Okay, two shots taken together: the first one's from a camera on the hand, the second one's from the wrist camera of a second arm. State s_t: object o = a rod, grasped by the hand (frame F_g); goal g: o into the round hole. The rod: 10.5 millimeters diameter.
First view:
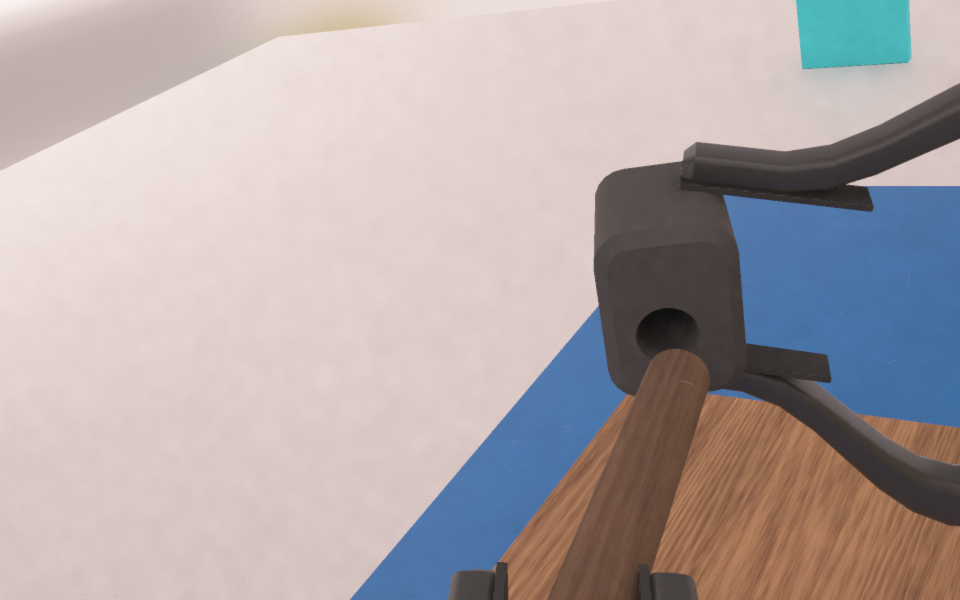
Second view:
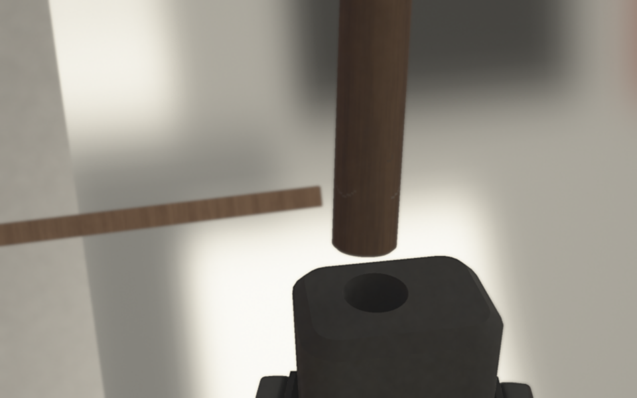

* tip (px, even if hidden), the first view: (679, 375)
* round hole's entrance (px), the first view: (667, 335)
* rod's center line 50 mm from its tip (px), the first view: (611, 557)
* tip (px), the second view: (364, 247)
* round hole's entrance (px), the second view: (375, 292)
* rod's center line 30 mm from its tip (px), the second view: (372, 57)
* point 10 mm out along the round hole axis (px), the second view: (376, 242)
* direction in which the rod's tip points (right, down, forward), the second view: [-0.03, 0.96, 0.27]
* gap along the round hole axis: 10 mm
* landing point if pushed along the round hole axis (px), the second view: (363, 297)
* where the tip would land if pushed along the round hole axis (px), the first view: (675, 345)
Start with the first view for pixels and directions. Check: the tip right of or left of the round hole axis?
right
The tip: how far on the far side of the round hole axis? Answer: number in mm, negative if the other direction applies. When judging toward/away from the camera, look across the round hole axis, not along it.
+2
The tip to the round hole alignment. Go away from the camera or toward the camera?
toward
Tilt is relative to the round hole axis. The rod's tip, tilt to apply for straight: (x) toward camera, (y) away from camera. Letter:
x
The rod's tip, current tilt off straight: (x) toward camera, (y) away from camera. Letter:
y
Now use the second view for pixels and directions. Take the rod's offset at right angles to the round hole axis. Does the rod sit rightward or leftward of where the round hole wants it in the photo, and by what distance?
Leftward, 2 mm
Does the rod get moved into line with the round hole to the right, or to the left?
right
